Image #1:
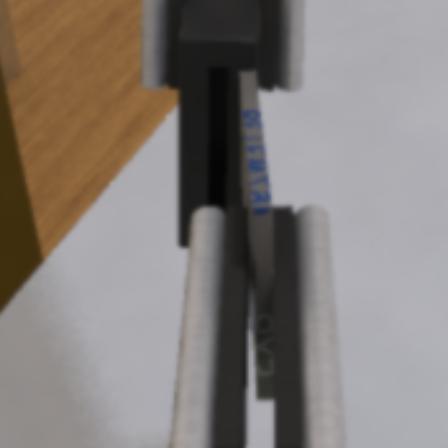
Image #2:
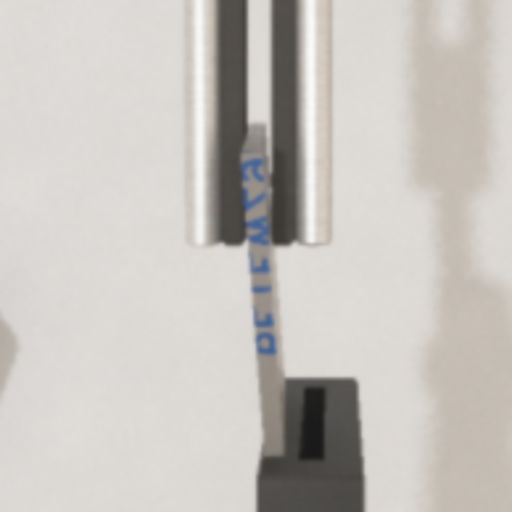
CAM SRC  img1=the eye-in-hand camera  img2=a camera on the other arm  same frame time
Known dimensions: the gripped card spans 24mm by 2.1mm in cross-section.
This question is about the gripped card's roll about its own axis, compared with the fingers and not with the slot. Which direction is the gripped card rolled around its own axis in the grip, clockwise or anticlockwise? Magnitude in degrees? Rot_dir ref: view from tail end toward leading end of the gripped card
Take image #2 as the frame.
0.1 deg anticlockwise
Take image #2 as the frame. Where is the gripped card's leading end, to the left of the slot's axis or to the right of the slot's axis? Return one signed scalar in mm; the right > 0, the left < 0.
-4.3
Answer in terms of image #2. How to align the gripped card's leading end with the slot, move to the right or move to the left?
right
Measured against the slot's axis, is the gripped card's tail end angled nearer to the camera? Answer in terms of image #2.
yes
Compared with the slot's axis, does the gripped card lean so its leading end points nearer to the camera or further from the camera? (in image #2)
further
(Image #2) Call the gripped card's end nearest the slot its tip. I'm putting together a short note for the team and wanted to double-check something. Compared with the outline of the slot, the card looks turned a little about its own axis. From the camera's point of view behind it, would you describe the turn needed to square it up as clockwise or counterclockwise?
Clockwise
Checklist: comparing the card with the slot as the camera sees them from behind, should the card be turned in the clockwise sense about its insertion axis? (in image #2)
Yes
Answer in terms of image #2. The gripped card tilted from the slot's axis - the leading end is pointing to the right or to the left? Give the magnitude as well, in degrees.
3.8 deg right
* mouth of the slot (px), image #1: (217, 147)
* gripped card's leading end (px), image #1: (249, 152)
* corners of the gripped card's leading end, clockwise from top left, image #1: (239, 71), (255, 70), (258, 230), (243, 231)
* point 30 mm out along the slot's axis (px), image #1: (205, 300)
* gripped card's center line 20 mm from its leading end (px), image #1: (257, 239)
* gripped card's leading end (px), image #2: (275, 413)
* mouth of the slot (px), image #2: (313, 420)
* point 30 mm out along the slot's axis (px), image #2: (312, 158)
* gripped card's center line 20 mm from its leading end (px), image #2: (262, 242)
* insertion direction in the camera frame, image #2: [0.00, 1.00, 0.09]
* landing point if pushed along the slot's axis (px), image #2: (275, 419)
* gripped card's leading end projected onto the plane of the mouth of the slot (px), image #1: (249, 149)
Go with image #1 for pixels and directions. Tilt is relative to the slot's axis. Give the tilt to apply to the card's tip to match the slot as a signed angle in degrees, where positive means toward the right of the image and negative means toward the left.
+3.6°
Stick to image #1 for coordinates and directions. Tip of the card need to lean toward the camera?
Yes
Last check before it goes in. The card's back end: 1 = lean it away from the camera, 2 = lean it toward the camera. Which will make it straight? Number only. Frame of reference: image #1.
1
